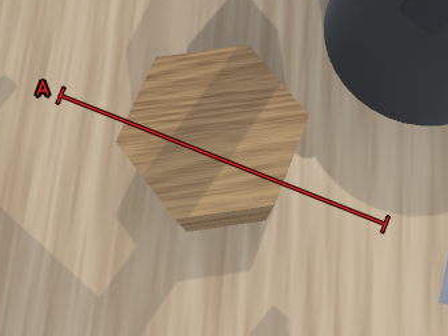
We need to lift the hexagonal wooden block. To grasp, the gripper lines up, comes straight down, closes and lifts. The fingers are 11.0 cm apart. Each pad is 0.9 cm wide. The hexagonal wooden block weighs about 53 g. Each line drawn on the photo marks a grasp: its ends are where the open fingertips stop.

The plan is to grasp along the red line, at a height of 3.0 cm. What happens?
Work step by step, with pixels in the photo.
Open fingertips: [60, 95] and [385, 224]
Way in: clear.
The fingers overlap it by 1.0 cm from their tips.
Width at the pads: 5.0 cm
Once gripped, the pads press on it head-on.
Weight: about 53 g
Center of mass: [215, 145], 0.6 cm horizontally from the middle of where it's gripped
The pads can hold that.
Answer: It's held firmly, and lifts cleanly.
